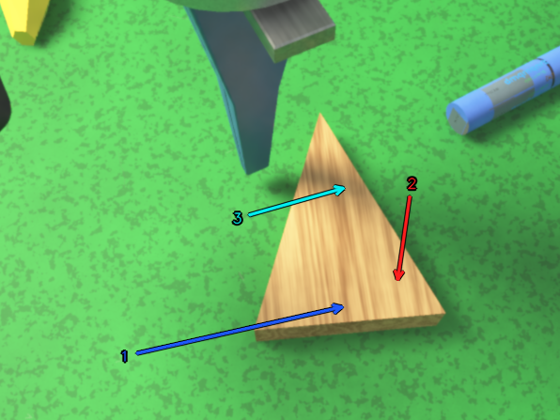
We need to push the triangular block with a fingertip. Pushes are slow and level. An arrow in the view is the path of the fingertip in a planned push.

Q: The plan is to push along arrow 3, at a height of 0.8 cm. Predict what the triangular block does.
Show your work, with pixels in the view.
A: The push goes from (249, 214) to (343, 188).
In the view, it goes mostly right.
The center of mass is at (337, 252).
The push's line passes above the center of mass.
Pushing right, above the center of mass, turns it clockwise.
Answer: It slides, and turns clockwise by about 30° (seen from above).
